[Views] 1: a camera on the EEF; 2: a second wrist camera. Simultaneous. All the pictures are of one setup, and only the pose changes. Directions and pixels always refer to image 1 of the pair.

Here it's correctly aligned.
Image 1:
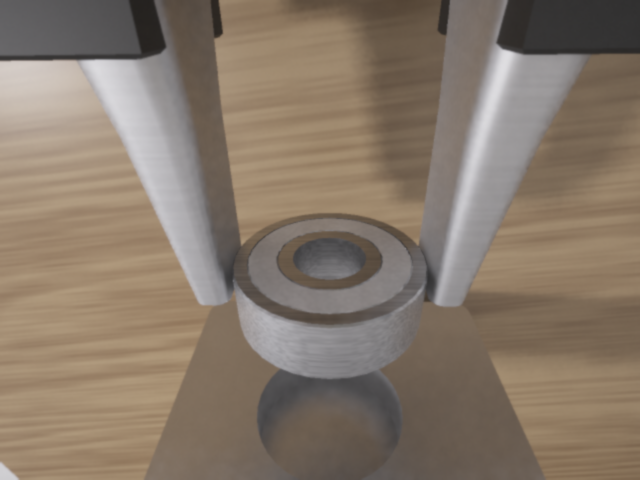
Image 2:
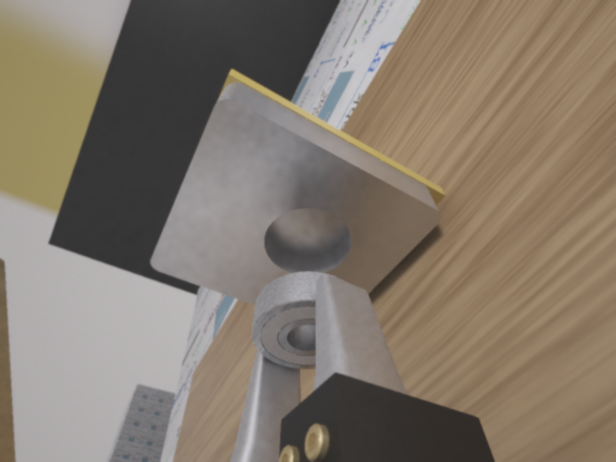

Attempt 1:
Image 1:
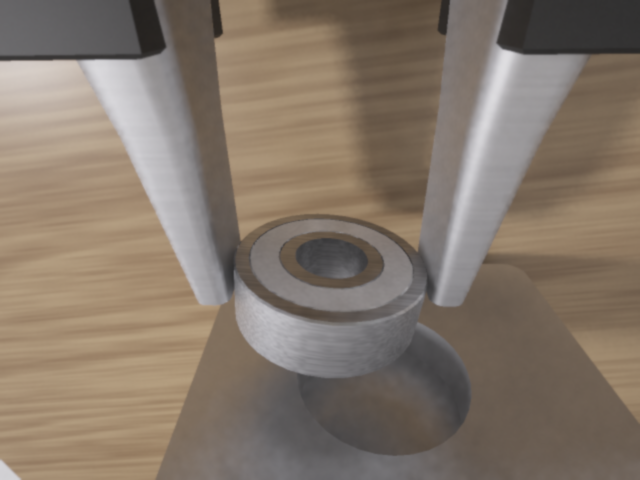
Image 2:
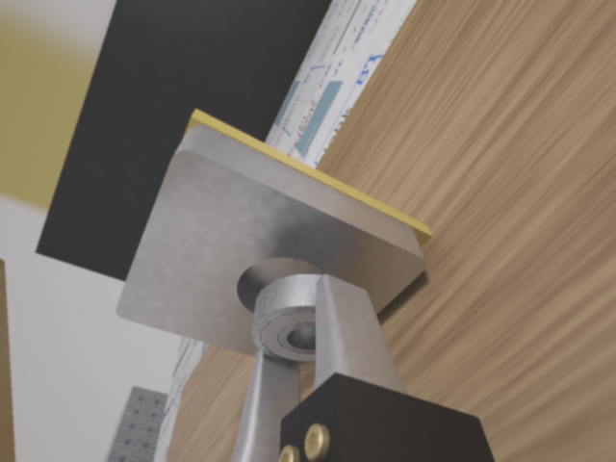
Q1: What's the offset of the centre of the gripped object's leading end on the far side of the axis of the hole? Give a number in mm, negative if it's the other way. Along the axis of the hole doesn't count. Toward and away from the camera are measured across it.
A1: 2.4

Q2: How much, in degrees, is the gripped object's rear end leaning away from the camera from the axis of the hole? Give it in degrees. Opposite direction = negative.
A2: 1

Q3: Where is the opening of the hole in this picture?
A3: (381, 370)

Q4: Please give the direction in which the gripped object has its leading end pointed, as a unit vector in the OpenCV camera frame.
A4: [-0.08, 0.86, 0.51]

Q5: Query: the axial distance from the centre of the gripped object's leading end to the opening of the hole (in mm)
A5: 13.0

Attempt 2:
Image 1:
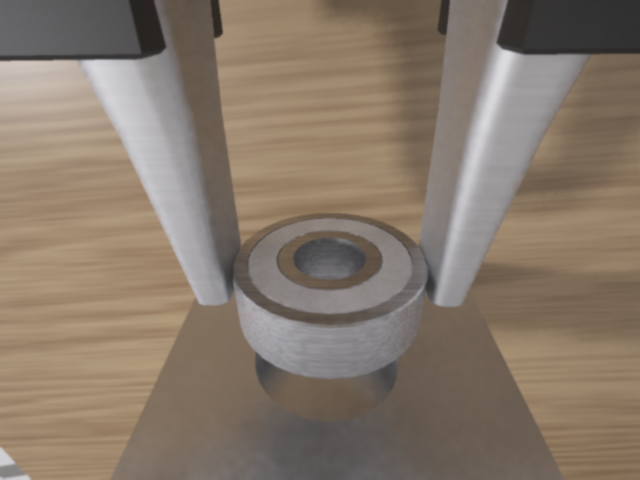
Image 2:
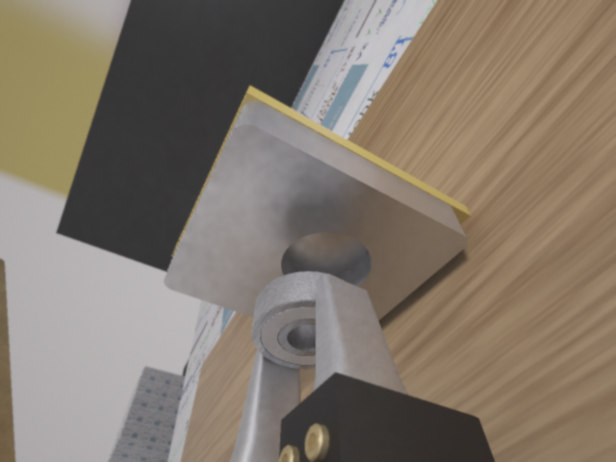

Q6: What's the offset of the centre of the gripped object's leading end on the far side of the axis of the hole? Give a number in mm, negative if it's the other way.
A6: -7.2

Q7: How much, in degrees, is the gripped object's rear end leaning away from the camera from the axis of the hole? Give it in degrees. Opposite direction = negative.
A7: 0

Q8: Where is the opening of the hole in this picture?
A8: (326, 355)

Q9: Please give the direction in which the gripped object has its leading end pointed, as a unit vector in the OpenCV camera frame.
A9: [0.01, 0.85, 0.53]

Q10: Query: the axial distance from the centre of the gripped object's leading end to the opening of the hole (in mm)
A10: 21.3

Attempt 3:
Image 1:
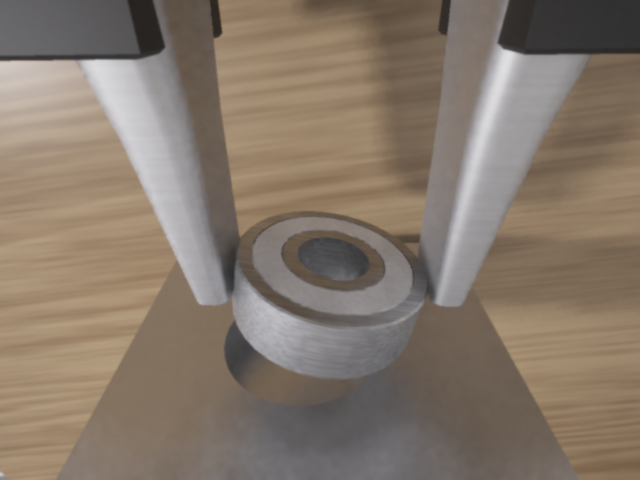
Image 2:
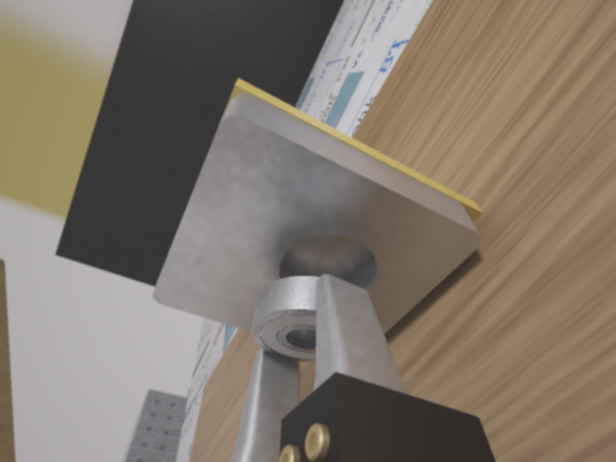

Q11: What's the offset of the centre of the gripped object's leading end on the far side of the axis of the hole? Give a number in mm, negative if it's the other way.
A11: -4.6

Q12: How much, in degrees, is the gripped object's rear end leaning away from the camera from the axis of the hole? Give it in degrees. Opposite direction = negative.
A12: -1

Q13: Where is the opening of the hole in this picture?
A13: (302, 336)

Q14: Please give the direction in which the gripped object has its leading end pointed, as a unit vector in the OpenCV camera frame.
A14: [-0.17, 0.83, 0.53]

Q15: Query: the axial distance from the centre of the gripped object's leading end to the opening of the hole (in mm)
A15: 12.7
